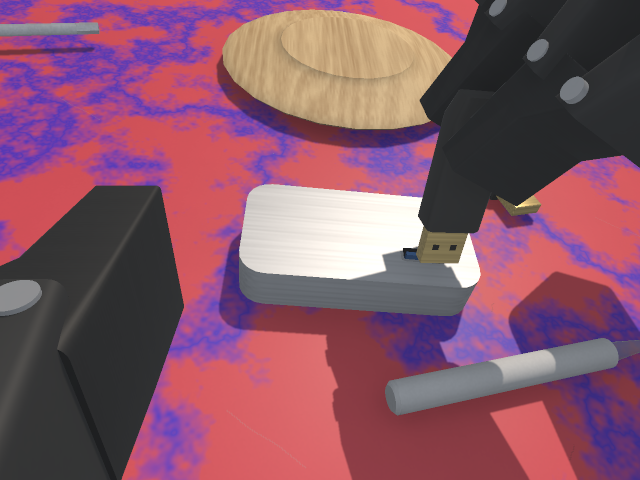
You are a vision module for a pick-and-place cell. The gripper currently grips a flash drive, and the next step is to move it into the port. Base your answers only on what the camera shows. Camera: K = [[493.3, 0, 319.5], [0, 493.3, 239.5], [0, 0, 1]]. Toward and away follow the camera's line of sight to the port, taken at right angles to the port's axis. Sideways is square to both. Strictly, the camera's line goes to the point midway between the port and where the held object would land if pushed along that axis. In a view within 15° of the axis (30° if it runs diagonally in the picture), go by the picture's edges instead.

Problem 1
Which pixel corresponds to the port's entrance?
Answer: (422, 254)
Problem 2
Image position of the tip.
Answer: (436, 259)
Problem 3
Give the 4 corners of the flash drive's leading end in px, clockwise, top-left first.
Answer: (415, 254), (453, 255), (458, 264), (420, 263)
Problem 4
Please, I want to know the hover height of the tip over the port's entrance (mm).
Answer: 5.1 mm
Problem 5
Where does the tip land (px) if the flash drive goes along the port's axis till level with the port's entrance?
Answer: (432, 270)
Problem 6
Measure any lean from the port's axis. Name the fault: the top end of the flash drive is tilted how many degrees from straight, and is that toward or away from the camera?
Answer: 12 degrees away from the camera
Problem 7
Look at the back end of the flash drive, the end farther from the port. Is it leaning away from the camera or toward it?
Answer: Away
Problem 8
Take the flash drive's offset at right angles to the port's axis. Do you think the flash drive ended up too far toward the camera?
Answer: Yes
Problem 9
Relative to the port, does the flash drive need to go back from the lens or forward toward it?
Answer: Back from the lens, 4.8 mm.
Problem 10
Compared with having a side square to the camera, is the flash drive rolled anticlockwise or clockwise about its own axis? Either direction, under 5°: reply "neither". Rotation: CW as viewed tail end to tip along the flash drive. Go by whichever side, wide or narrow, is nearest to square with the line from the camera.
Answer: anticlockwise
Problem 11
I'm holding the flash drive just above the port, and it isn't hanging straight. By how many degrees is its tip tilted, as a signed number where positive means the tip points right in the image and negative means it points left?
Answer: 5°
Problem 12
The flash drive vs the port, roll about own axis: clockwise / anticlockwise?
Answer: anticlockwise
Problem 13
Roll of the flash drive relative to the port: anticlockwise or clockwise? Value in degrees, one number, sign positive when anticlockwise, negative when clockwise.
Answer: +7
